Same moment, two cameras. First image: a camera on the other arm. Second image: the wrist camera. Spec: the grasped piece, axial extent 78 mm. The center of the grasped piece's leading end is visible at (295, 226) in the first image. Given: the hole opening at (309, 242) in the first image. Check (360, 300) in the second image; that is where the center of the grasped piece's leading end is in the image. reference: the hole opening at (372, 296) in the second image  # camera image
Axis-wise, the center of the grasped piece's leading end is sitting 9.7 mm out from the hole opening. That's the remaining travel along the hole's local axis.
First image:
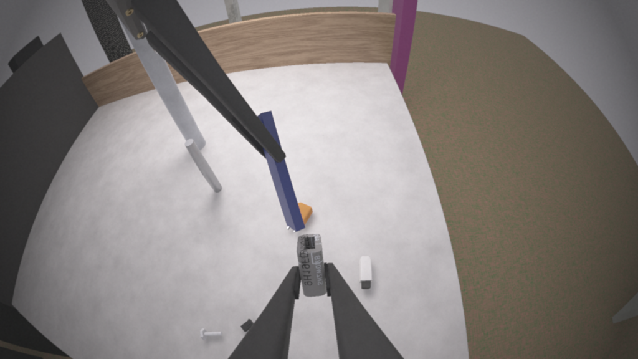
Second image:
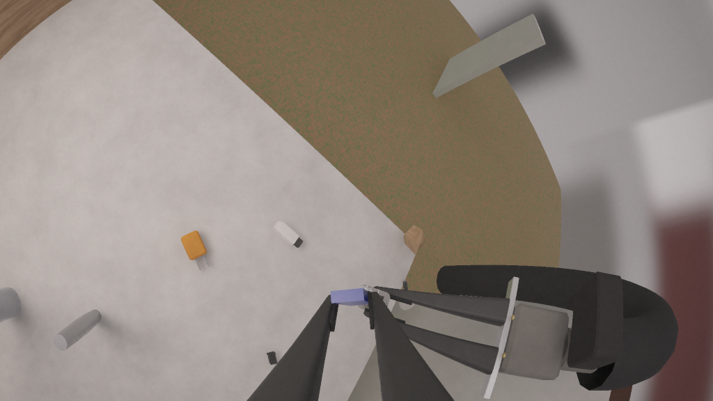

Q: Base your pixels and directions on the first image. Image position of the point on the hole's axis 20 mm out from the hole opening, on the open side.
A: (306, 215)

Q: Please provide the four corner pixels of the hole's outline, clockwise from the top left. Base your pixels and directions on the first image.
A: (304, 237), (314, 236), (315, 248), (304, 249)

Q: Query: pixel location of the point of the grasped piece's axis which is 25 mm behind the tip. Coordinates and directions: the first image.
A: (285, 192)

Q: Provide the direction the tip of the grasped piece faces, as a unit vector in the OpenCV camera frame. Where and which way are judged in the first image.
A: [0.26, 0.94, 0.21]

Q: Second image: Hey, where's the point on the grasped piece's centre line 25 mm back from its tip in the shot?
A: (357, 299)

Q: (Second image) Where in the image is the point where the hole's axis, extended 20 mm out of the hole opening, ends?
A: (372, 291)

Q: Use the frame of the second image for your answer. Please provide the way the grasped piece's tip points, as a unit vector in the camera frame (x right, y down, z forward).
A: [0.11, 0.38, 0.92]

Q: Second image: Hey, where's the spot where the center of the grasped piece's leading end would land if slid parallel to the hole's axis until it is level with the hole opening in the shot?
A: (361, 302)

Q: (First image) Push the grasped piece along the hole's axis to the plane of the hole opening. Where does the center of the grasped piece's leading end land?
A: (297, 239)

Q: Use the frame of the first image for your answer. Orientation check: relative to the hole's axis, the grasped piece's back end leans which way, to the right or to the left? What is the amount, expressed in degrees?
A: 9° left

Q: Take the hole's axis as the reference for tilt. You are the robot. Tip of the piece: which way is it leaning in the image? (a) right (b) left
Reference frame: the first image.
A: a

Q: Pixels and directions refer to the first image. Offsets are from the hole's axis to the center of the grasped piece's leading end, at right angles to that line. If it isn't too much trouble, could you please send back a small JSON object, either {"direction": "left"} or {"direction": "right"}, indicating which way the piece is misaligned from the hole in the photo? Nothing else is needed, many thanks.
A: {"direction": "left"}

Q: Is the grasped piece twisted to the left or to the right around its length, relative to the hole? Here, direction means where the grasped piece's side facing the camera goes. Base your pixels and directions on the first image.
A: Right

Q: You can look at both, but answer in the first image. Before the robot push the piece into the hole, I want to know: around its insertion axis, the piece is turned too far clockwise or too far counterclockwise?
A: Too far counterclockwise

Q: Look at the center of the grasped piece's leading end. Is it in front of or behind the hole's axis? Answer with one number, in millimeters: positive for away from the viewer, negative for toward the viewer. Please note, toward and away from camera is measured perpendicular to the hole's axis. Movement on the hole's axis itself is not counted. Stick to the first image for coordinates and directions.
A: 7.8

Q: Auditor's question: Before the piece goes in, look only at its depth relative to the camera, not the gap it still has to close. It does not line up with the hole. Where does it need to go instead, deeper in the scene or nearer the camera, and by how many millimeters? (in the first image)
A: Nearer the camera, 7.8 mm
